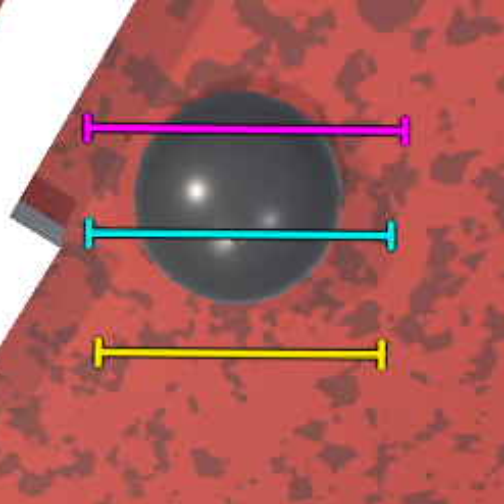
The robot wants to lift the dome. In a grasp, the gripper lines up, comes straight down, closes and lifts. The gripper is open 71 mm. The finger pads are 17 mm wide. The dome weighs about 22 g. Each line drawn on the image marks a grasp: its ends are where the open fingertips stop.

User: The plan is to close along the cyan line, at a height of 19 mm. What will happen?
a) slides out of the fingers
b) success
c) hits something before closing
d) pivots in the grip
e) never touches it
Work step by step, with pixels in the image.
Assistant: Open fingertips: [88, 232] and [391, 235]
Way in: clear.
The fingers overlap it by 7 mm from their tips.
They meet a corner or a slope.
That's too steep for friction to hold.
Answer: a
